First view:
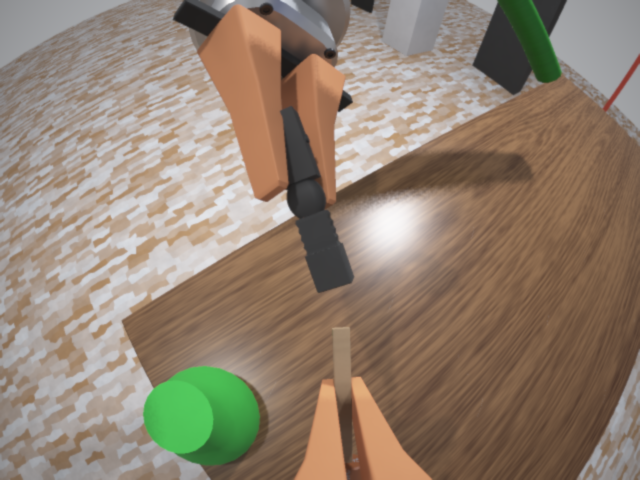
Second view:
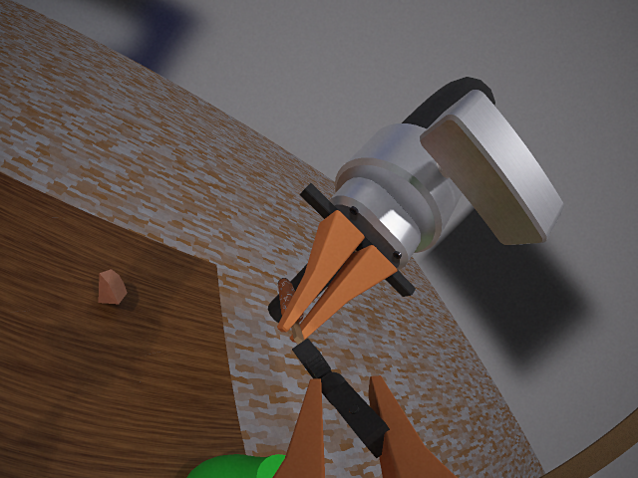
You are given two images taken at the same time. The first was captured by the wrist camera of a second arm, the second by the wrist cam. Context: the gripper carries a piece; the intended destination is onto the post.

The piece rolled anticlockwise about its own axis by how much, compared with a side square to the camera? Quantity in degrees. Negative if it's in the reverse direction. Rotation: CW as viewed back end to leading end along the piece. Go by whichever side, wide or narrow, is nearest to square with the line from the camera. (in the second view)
-3
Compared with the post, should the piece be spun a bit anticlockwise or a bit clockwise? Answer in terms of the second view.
anticlockwise
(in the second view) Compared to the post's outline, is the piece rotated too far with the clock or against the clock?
with
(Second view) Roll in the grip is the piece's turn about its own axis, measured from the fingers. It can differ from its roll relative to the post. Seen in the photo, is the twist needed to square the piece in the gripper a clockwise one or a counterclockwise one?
It's a clockwise twist.
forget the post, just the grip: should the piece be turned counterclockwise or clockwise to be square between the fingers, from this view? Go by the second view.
clockwise
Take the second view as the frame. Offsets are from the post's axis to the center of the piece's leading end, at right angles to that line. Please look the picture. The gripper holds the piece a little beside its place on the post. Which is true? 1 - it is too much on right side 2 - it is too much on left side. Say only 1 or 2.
1
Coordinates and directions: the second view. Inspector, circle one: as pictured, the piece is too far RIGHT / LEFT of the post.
Right
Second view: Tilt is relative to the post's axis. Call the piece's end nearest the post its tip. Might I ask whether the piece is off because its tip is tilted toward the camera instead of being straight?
Yes
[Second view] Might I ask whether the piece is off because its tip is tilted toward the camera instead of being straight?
Yes
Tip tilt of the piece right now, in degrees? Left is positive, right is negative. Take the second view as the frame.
+13°
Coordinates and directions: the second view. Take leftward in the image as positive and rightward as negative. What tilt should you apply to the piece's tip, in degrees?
-13°
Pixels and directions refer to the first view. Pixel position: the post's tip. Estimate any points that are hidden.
(340, 328)
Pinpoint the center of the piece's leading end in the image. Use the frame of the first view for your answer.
(336, 285)
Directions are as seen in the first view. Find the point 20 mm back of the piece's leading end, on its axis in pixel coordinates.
(313, 219)
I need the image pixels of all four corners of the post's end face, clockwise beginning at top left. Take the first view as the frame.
(331, 327), (349, 326), (350, 328), (332, 329)
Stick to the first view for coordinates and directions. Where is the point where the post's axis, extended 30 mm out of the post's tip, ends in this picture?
(336, 226)
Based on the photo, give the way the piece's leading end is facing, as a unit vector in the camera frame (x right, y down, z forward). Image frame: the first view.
[0.33, 0.94, 0.02]
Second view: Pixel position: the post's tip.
(299, 341)
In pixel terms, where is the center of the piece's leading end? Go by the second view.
(305, 352)
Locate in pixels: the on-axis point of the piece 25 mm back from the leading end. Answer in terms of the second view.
(334, 387)
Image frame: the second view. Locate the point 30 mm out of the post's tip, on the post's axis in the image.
(307, 370)
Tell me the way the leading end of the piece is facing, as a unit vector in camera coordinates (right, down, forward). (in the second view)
[-0.40, -0.17, 0.90]
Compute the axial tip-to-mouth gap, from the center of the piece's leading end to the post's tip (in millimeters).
12.7 mm
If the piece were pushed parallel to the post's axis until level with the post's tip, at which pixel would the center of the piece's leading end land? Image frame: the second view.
(302, 341)
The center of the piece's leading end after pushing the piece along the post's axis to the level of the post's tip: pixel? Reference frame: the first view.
(338, 328)
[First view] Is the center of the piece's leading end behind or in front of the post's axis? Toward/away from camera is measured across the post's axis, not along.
in front
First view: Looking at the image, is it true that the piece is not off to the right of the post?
Yes
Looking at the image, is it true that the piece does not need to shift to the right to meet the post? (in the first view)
No
